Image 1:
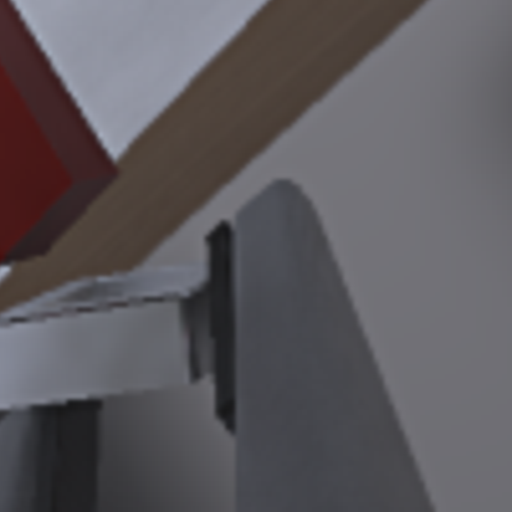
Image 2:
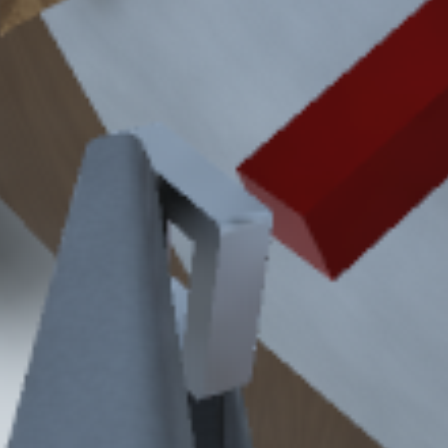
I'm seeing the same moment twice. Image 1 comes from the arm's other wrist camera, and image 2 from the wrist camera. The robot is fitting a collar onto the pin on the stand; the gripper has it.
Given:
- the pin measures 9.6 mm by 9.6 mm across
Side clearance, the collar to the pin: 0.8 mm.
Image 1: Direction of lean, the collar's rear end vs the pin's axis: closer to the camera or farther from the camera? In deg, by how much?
farther, 16 deg
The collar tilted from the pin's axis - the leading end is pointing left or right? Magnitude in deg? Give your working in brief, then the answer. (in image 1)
Leading end at (122, 286)
10 mm back along its center line: (141, 436)
If it were straight, that would be at (195, 407)
The difference has a component of 63.3 px left
At about 13.83 px/mm, that's 63.3 / 13.83 = 4.6 mm
Its rear end leans asin(4.6 / 10) = 27° that way, so its leading end points right
Final answer: right, 27 deg
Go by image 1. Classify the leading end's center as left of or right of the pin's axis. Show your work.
Leading end at (122, 286), pin at (59, 219)
Gap along the axis ≈ 6.4 mm
Pushed straight on, it lands at (79, 214)
Its miss has a component of 20.6 px right
Scale that way ≈ 12.72 px/mm
Offset = 20.6 / 12.72 = 1.6 mm
Final answer: right
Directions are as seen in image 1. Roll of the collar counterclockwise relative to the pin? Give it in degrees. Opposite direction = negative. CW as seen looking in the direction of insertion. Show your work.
Across its leading end, its midline runs from (26, 301) to (223, 270)
Matched to the pin, that would run from (26, 301) to (223, 270)
So it's rolled about 0°
Final answer: 0
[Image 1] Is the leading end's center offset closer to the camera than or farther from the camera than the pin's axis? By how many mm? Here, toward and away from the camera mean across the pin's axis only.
farther, 3.7 mm
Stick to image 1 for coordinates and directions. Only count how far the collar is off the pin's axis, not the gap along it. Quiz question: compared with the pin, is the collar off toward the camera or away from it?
Away from it
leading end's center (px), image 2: (205, 250)
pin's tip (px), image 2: (284, 225)
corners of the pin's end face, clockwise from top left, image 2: (235, 168), (302, 216), (333, 282), (268, 233)
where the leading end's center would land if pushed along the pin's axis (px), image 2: (256, 205)
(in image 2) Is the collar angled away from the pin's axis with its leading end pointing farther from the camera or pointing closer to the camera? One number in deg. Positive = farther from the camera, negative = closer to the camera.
23
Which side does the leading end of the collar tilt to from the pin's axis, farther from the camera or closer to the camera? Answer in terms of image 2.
farther
